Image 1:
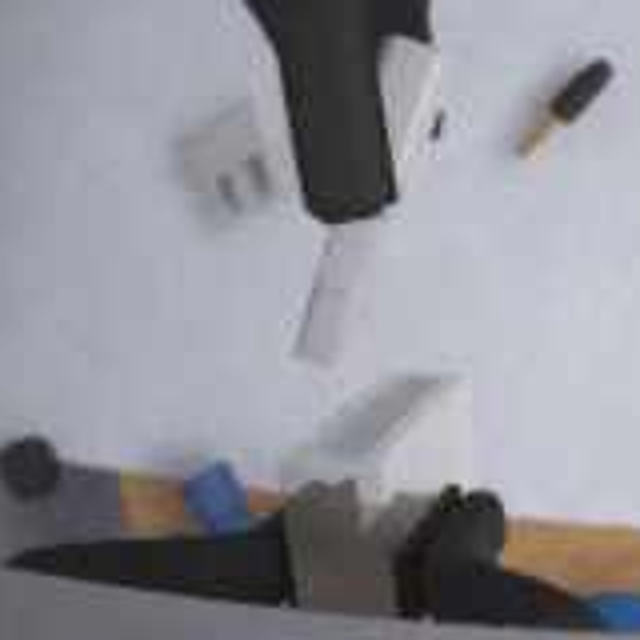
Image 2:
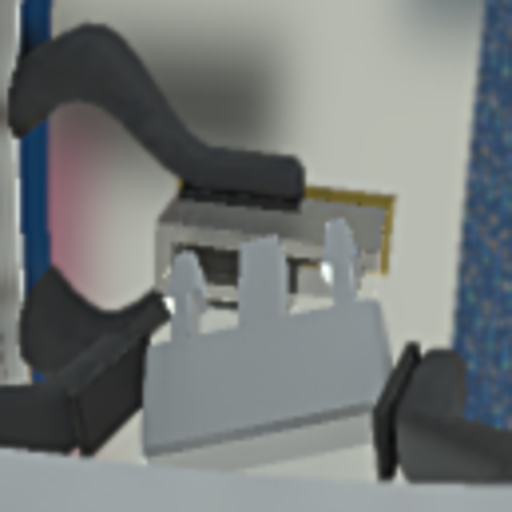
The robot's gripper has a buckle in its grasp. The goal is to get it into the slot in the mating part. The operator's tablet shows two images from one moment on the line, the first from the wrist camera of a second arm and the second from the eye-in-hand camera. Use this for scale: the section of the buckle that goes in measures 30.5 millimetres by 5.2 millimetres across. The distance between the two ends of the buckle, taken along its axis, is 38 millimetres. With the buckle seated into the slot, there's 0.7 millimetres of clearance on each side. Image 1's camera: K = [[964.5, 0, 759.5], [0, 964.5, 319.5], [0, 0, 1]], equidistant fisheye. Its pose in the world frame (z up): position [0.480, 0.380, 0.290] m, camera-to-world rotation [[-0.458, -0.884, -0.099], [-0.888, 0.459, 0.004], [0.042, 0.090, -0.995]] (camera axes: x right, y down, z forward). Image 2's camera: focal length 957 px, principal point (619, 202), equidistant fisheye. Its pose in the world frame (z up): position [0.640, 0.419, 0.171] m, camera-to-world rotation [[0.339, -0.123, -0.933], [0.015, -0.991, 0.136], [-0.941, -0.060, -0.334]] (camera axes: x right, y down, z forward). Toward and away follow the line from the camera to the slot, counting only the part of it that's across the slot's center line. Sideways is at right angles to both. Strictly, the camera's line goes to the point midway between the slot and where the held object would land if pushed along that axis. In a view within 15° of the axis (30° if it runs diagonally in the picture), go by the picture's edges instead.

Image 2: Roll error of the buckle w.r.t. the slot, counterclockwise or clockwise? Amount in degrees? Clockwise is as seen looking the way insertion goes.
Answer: Counterclockwise, 17°
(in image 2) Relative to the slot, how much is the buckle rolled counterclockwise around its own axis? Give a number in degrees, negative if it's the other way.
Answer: 17
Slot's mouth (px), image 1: (383, 411)
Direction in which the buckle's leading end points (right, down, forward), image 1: [-0.32, 0.95, 0.01]
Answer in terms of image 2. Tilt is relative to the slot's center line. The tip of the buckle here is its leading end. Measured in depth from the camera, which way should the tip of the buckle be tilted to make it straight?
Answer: Away from the camera
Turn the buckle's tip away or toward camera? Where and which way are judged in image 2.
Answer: away
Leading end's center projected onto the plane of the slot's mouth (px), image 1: (331, 406)
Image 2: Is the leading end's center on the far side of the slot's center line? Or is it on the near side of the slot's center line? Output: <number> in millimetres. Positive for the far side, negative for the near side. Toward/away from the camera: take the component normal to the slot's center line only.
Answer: -7.7
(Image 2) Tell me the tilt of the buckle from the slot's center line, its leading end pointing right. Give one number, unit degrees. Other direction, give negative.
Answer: -16
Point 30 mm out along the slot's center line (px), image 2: (227, 363)
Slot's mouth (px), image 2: (263, 272)
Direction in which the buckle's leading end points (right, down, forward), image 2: [-0.28, -0.63, 0.72]
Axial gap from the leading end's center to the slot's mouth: 8.1 mm
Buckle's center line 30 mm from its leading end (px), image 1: (399, 119)
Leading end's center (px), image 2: (263, 248)
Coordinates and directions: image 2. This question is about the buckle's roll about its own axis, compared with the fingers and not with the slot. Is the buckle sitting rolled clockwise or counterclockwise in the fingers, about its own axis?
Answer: Counterclockwise
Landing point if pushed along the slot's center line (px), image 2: (271, 229)
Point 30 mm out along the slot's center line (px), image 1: (370, 171)
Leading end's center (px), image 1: (326, 345)
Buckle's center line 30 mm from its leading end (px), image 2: (267, 402)
